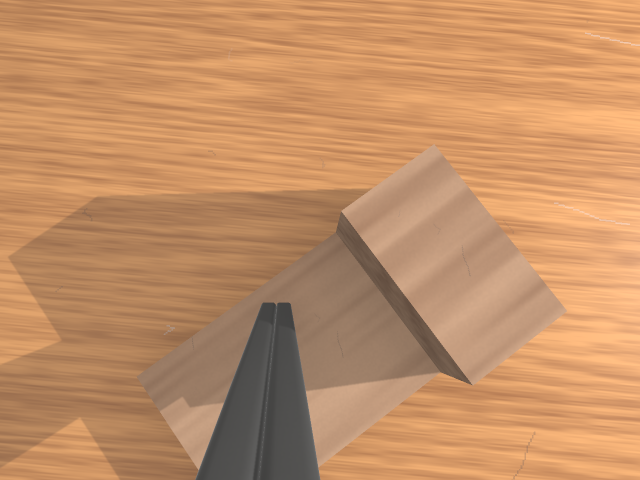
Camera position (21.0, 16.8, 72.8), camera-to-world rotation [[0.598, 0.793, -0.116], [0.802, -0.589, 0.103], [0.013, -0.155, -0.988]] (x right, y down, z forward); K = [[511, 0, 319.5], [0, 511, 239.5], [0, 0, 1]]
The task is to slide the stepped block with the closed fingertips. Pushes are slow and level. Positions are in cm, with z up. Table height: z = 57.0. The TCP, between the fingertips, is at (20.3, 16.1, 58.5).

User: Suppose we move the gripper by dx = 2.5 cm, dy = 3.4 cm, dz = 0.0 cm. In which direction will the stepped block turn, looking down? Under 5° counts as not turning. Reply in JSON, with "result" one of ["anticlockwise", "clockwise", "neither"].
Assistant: {"result": "neither"}

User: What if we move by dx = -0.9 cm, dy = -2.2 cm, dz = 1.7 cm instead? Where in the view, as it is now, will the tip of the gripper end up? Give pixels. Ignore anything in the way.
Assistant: (177, 338)
